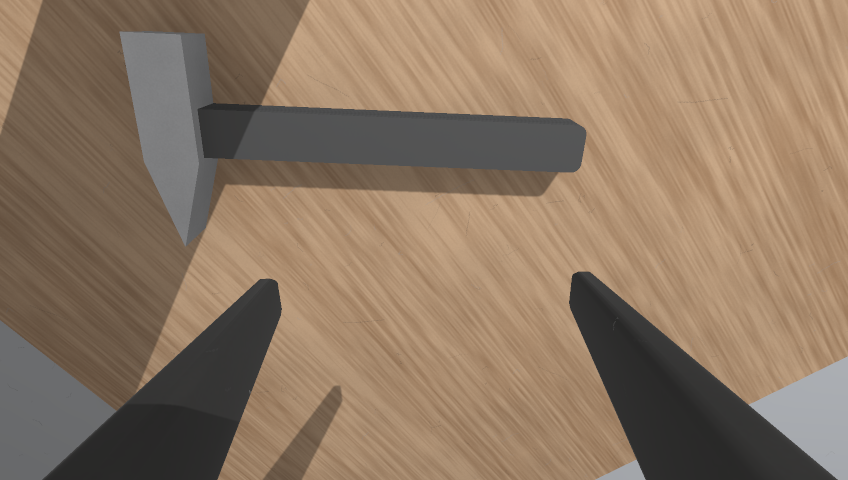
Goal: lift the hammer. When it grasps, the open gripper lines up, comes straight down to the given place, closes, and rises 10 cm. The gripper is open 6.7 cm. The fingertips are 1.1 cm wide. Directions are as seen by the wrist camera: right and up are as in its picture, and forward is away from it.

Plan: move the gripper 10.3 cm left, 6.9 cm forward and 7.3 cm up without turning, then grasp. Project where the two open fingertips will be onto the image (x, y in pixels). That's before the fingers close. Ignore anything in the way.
(57, 79) and (237, 75)

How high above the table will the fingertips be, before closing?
3.1 cm

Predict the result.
The fingers miss it, and close on air.
